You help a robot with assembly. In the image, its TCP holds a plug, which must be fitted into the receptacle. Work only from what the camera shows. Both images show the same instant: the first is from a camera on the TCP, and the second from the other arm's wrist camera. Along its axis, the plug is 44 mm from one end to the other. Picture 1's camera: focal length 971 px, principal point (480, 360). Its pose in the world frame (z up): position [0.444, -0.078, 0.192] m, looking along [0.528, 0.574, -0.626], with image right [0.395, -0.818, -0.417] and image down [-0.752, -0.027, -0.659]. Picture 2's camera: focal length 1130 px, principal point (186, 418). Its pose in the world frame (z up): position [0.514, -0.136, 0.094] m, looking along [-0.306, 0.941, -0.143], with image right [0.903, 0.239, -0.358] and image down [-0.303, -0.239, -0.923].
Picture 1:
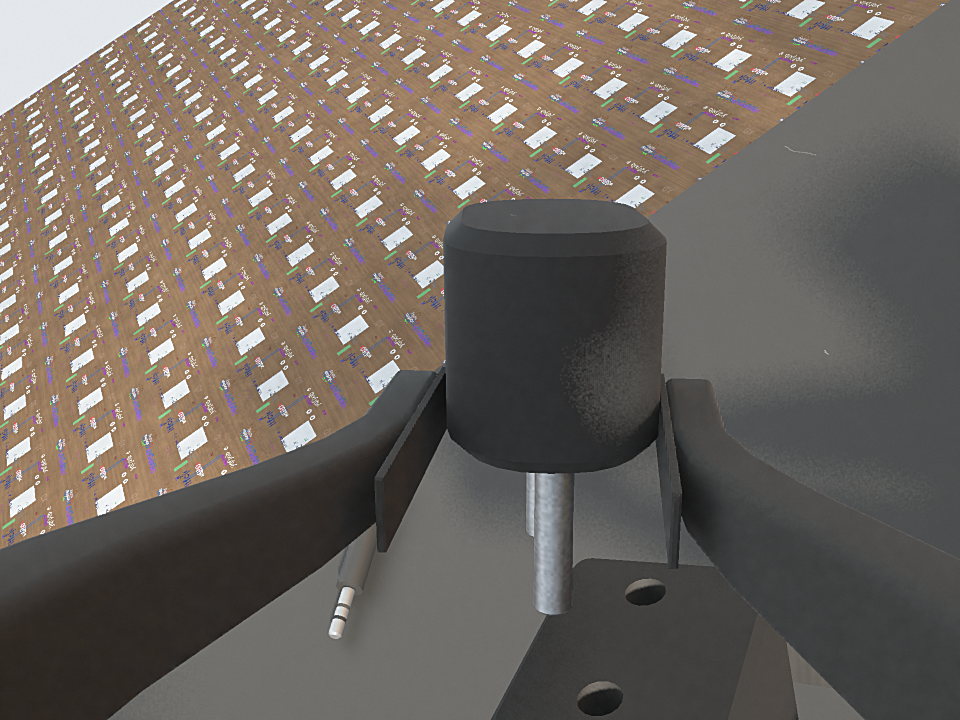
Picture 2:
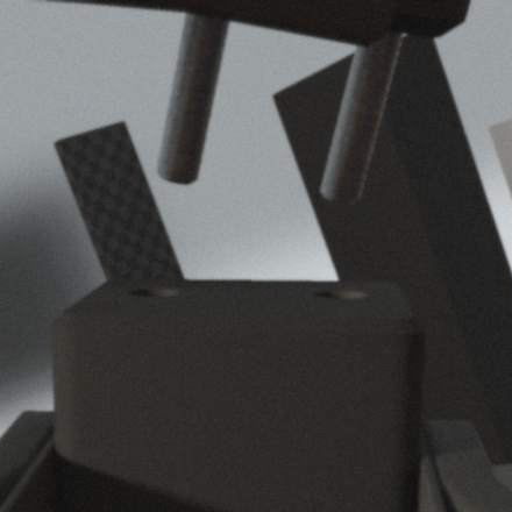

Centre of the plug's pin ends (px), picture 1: (547, 568)
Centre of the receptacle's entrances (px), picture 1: (623, 641)
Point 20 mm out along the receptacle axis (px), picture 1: (591, 507)
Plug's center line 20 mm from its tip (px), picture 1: (548, 416)
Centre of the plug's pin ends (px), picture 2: (259, 190)
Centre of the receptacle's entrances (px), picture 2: (245, 293)
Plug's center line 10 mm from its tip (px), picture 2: (281, 95)
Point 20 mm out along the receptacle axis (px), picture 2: (247, 87)
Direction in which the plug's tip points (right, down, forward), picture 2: [-0.19, 0.89, 0.41]
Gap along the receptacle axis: 9.9 mm
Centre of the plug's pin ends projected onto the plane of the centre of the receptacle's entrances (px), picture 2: (258, 283)
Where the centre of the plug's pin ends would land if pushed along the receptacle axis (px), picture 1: (564, 630)

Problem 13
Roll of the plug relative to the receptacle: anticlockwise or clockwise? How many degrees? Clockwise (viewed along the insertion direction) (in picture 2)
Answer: 26° anticlockwise

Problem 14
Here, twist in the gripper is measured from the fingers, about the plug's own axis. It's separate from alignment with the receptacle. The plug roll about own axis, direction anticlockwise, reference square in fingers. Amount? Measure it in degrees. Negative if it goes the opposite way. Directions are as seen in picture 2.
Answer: 8

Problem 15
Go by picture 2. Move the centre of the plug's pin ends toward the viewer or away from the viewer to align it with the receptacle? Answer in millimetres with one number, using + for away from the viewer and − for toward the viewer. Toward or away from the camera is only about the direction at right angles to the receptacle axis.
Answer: -8.3

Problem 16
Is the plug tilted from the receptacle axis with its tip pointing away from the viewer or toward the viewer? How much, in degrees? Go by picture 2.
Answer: 10° away

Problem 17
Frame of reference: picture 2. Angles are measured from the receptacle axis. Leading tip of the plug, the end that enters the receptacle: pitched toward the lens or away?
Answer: Away

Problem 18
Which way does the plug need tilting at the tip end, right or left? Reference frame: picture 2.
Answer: Right

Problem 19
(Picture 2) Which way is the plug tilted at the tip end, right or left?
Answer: Left
